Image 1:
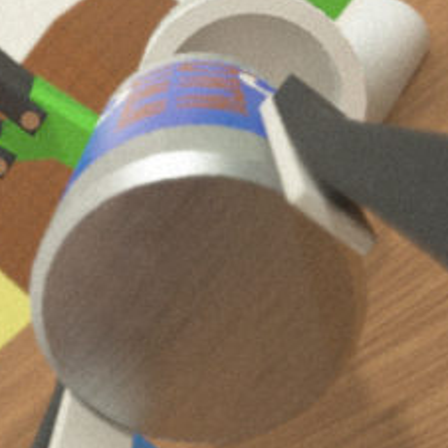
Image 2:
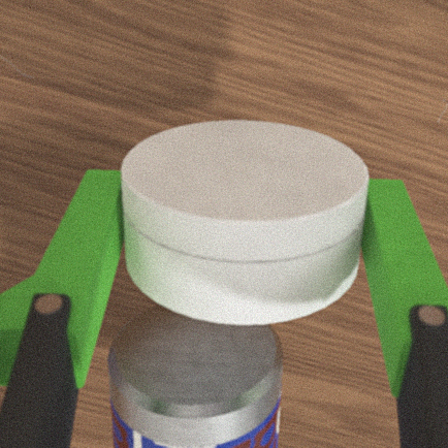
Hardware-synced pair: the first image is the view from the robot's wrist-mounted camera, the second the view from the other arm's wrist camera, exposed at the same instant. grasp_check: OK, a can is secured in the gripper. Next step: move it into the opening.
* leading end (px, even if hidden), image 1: (198, 152)
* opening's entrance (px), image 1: (251, 107)
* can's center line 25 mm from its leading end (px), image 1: (198, 194)
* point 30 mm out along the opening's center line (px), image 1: (261, 144)
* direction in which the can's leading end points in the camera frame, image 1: [0.05, -0.23, 0.97]
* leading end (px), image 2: (196, 344)
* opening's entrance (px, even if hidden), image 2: (242, 251)
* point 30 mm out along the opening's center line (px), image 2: (239, 346)
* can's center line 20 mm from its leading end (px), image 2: (196, 404)
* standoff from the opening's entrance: 23.3 mm
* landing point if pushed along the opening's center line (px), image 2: (196, 267)
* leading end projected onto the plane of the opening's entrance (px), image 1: (198, 123)

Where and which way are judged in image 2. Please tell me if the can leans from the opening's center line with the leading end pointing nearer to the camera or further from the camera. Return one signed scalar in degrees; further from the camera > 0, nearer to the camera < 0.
0

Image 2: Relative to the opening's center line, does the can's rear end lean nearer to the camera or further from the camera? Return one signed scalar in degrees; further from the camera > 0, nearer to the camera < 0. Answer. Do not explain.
0

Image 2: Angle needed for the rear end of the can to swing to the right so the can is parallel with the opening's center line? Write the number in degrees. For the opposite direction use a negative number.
0

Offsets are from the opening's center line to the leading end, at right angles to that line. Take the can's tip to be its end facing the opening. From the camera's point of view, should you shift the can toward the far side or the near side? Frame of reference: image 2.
The far side

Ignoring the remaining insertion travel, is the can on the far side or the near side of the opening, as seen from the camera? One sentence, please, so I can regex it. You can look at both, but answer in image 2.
It is on the near side.

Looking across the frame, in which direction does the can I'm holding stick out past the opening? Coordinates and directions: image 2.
To the left.

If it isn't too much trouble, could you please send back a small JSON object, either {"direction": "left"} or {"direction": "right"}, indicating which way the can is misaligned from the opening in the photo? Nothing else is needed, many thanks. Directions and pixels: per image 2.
{"direction": "left"}
